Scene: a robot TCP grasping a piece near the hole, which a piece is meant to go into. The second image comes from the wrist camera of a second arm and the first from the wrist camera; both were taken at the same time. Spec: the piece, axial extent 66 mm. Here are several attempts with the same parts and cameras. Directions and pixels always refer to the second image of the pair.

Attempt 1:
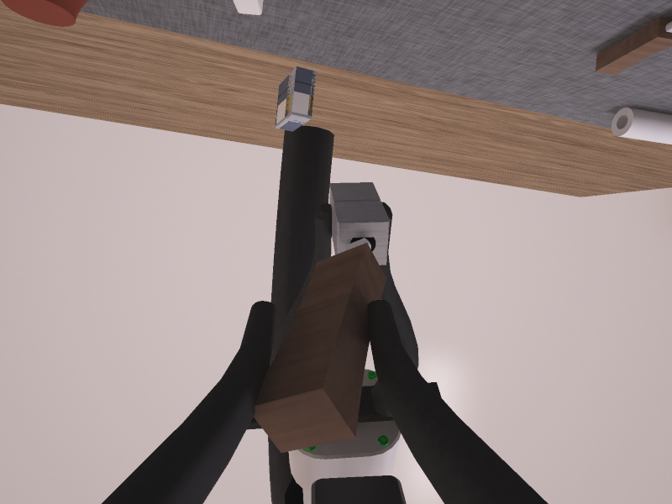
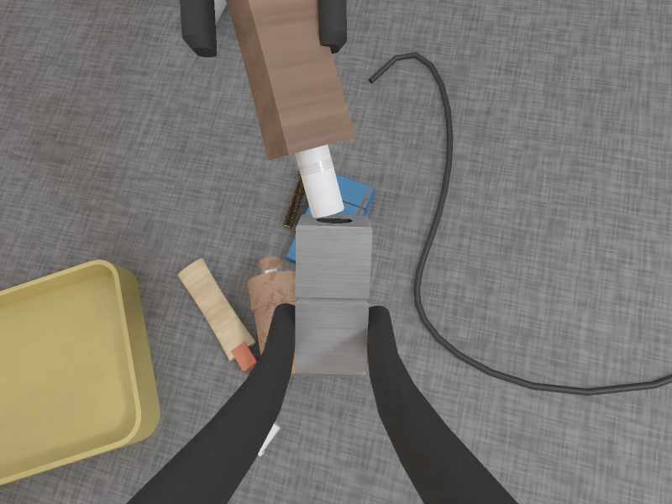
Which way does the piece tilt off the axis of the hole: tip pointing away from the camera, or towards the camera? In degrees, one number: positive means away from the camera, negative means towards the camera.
0
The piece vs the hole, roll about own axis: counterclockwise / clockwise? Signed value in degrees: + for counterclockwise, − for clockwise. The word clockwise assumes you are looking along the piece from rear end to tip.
29
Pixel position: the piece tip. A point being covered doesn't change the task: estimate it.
(328, 213)

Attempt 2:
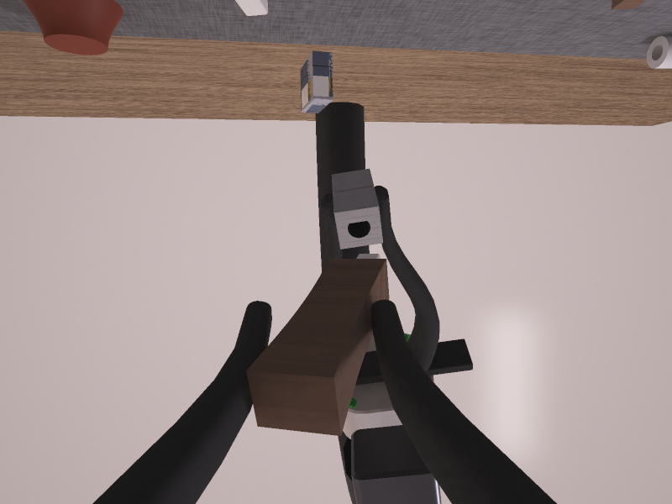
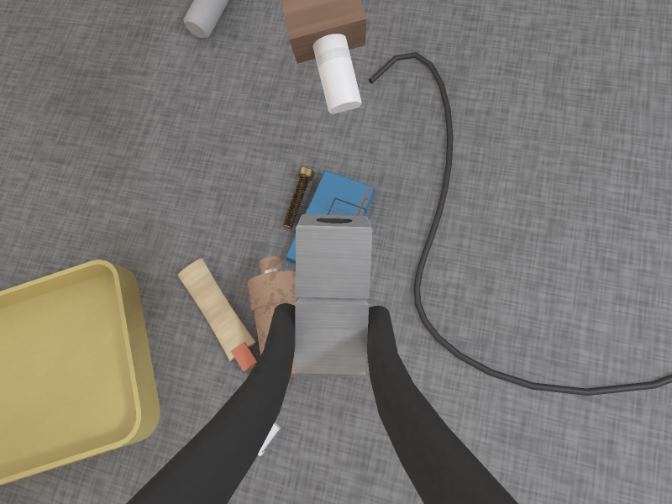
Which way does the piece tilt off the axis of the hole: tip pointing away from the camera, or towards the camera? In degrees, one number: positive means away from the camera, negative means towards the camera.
-13
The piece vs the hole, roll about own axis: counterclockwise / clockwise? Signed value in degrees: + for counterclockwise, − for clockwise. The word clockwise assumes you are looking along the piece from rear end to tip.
-1
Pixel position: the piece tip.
(345, 108)

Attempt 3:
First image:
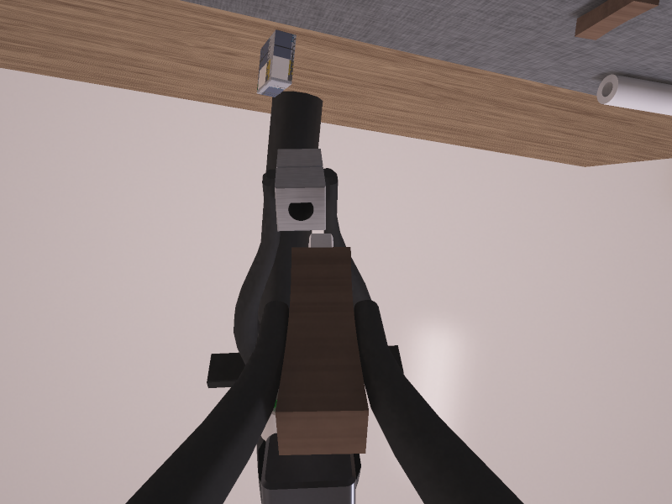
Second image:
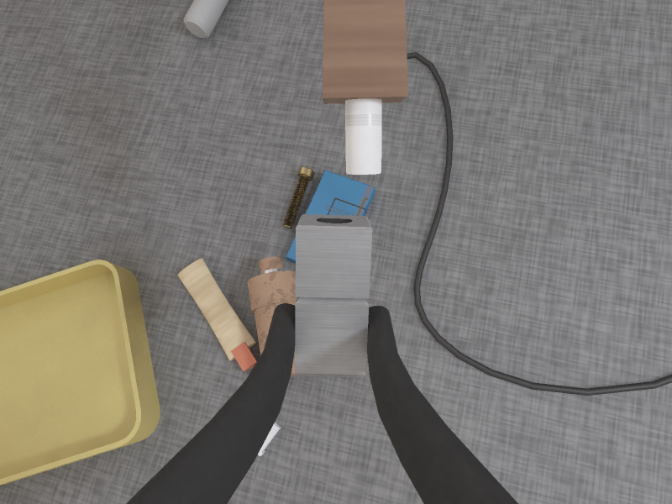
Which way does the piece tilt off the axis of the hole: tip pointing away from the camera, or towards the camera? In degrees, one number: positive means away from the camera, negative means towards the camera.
0
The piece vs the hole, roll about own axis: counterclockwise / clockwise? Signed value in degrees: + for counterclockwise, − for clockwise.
0
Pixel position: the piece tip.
(363, 173)

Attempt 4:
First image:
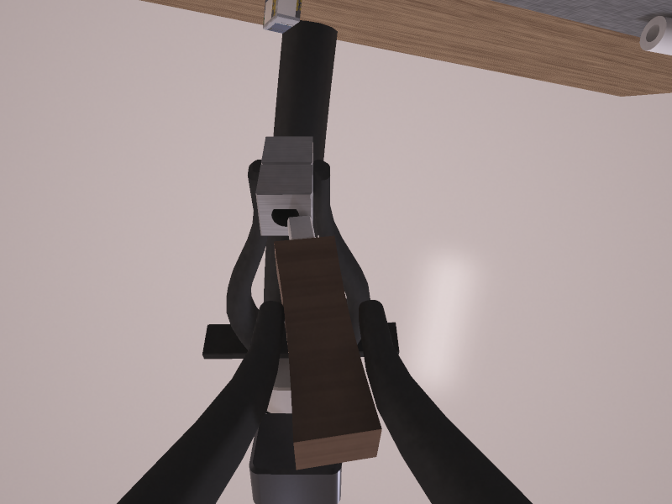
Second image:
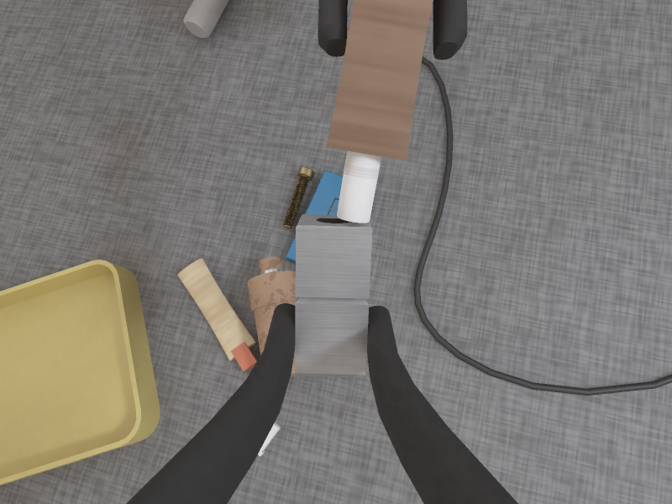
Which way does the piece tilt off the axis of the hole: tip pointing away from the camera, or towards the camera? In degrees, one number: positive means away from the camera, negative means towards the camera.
1
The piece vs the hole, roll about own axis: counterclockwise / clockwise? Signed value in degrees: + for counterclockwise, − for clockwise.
0
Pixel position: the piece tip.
(352, 219)

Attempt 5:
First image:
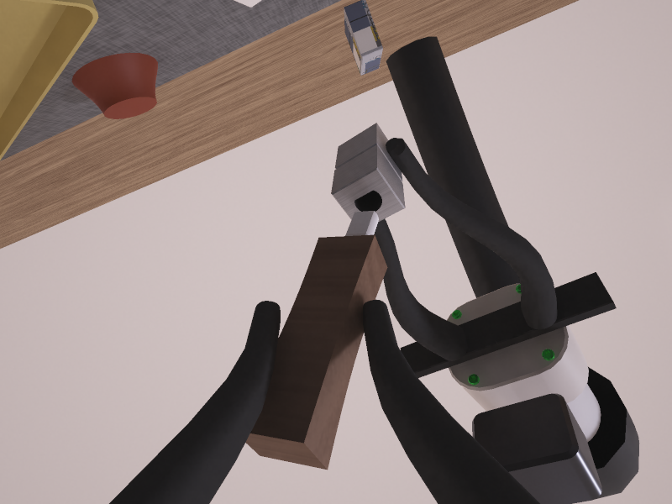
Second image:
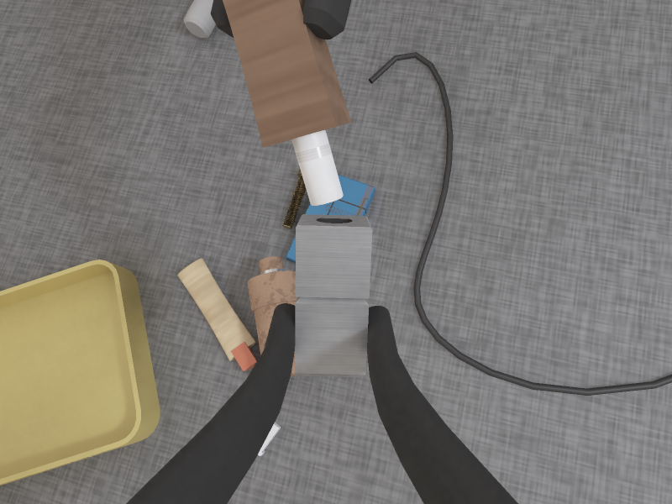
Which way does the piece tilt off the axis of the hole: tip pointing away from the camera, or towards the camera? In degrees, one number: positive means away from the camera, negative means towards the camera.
1
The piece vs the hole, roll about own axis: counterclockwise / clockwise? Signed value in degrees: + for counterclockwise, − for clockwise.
-16
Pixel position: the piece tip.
(327, 200)

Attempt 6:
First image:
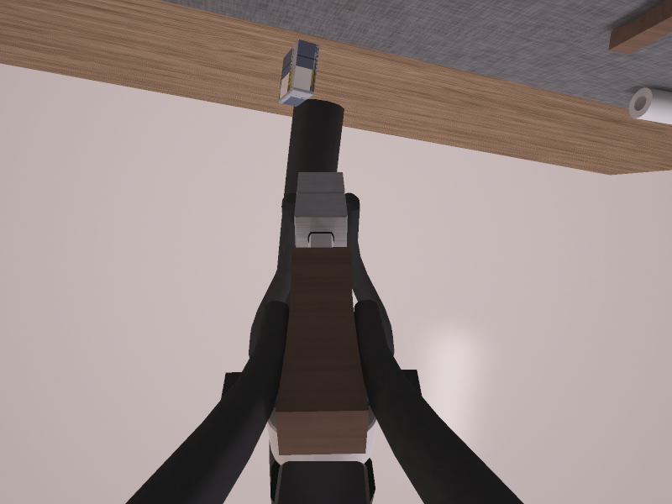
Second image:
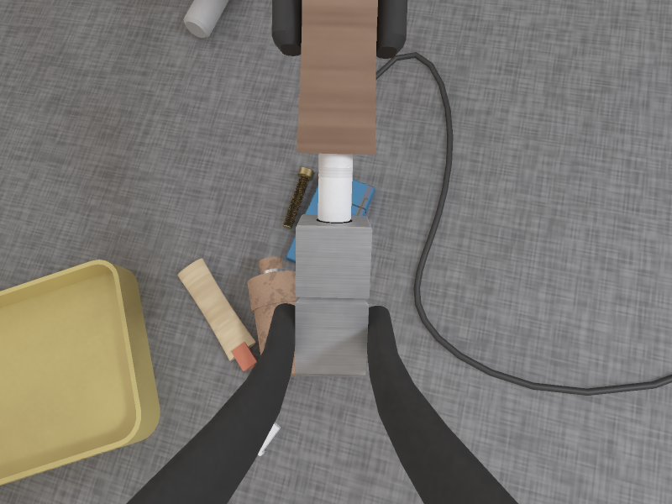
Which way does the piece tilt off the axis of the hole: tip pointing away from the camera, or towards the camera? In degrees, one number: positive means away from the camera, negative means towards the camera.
0
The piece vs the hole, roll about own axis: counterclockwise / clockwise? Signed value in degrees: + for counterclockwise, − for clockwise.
0
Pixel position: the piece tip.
(334, 219)
